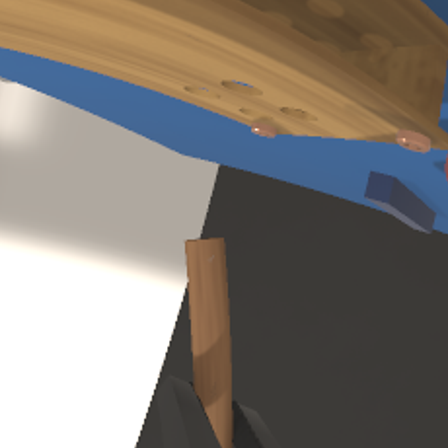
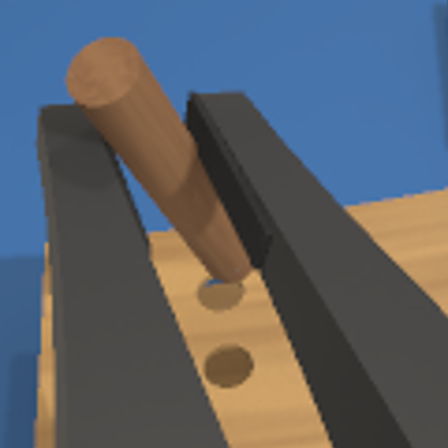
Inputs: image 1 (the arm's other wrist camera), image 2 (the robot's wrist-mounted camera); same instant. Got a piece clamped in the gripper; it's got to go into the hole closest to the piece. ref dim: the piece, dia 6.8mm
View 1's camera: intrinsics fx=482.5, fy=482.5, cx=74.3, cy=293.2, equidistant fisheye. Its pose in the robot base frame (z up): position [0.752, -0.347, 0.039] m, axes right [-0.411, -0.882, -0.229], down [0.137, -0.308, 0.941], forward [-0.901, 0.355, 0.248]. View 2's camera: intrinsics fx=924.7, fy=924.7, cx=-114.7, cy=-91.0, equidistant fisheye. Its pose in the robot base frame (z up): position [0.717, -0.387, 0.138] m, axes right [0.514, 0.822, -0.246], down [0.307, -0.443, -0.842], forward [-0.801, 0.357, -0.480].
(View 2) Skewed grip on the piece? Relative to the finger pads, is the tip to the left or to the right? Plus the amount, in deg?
right, 31°

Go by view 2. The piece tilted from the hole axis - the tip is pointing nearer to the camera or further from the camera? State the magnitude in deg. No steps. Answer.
further, 15°

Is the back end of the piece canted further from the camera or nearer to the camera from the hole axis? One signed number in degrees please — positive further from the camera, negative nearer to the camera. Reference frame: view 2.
-15

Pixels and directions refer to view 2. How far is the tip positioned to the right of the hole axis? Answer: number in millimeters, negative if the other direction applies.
0.0
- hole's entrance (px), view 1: (241, 88)
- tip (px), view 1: (204, 238)
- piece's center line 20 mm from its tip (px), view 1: (211, 354)
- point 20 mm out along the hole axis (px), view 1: (214, 201)
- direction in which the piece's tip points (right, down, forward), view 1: [-0.10, -0.99, -0.12]
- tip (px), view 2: (232, 257)
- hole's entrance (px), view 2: (228, 366)
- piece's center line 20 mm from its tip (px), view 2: (186, 190)
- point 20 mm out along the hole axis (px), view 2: (231, 287)
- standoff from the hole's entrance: 26.5 mm
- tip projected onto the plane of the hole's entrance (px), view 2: (227, 365)
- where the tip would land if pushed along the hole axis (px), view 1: (241, 88)
